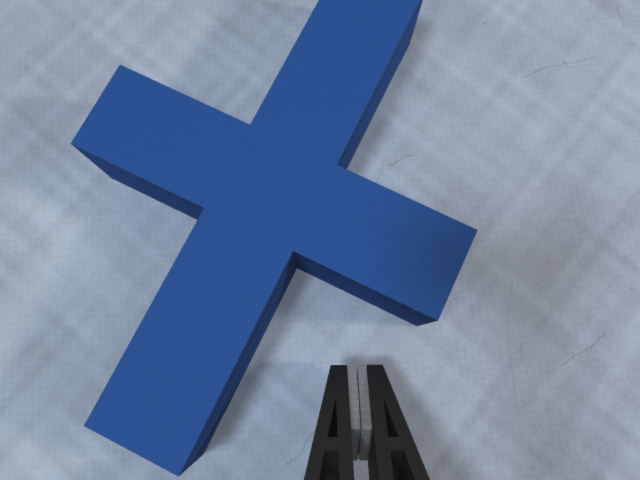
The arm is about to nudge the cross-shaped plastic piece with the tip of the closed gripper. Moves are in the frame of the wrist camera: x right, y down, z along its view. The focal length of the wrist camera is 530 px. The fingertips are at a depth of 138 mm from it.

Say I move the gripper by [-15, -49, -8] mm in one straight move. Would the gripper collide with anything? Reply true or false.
true

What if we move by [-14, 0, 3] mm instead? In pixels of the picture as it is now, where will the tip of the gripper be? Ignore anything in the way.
[302, 381]

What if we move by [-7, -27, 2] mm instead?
[329, 278]

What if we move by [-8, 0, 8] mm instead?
[324, 375]

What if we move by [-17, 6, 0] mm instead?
[289, 405]
